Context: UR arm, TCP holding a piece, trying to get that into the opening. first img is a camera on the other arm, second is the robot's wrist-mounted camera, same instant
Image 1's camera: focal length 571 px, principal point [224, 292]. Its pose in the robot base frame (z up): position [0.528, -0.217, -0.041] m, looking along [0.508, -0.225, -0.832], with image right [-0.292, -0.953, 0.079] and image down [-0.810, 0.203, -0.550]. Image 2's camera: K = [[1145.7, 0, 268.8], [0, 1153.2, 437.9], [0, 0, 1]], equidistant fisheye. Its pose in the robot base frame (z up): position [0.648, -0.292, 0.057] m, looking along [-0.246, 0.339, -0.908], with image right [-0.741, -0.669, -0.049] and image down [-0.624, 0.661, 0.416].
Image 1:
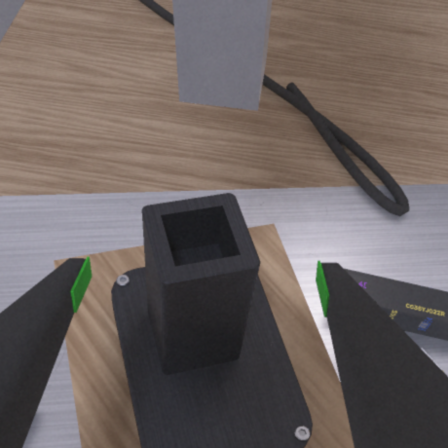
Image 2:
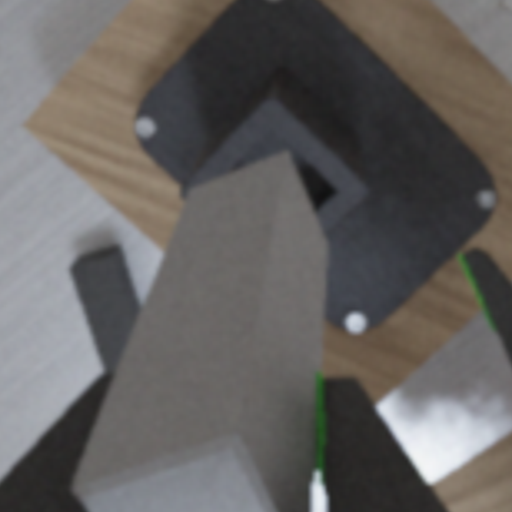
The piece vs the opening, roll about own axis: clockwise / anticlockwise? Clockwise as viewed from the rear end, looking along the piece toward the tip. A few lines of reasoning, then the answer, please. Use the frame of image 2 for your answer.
Across its tip, its midline runs from [217, 231] to [303, 198]
Matched to the opening, that would run from [228, 245] to [292, 182]
So it's rolled about 24° clockwise
Answer: Clockwise
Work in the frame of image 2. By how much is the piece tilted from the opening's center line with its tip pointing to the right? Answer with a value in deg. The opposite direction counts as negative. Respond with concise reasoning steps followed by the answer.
Tip at [259, 214]
50 mm back along its center line: [229, 354]
If it were straight, that would be at [235, 315]
The difference has a component of 6.8 px to the left
At about 8.51 px/mm, that's 6.8 / 8.51 = 0.8 mm
Its rear end leans asin(0.8 / 50) = 1° that way, so its tip points to the right
Answer: 1
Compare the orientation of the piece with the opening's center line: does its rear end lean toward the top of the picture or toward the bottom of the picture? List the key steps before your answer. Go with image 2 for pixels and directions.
Tip at [259, 214]
50 mm back along its center line: [229, 354]
If it were straight, that would be at [235, 315]
The difference has a component of 40.1 px toward the bottom of the picture
At about 8.09 px/mm, that's 40.1 / 8.09 = 5.0 mm
Its rear end leans asin(5.0 / 50) = 6° that way, so its tip points toward the top of the picture
Answer: Down
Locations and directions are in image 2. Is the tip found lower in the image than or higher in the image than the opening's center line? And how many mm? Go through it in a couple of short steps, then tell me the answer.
Tip at [259, 214], opening at [273, 191]
Gap along the axis ≈ 45.6 mm
Pushed straight in, it lands at [272, 160]
Its miss has a component of 31.2 px toward the top of the picture
Scale that way ≈ 4.99 px/mm
Offset = 31.2 / 4.99 = 6.3 mm
Answer: Higher, 6.3 mm
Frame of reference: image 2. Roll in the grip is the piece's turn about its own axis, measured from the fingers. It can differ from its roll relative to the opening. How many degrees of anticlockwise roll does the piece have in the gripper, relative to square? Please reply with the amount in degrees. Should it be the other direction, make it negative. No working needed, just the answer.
24
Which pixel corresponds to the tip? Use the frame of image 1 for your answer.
[224, 82]
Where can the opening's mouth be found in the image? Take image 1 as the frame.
[199, 234]
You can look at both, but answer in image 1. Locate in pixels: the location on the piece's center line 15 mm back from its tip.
[225, 19]
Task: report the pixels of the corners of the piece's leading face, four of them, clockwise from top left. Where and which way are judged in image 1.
[196, 55], [262, 63], [254, 110], [184, 102]
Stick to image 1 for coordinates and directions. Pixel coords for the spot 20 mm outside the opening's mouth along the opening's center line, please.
[203, 183]
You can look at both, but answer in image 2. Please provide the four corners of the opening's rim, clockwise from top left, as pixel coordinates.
[271, 127], [339, 190], [275, 254], [208, 192]
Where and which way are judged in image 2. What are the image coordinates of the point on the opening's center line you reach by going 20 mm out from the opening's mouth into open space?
[268, 215]
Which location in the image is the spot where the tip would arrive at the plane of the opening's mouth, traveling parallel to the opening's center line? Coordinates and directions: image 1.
[211, 220]
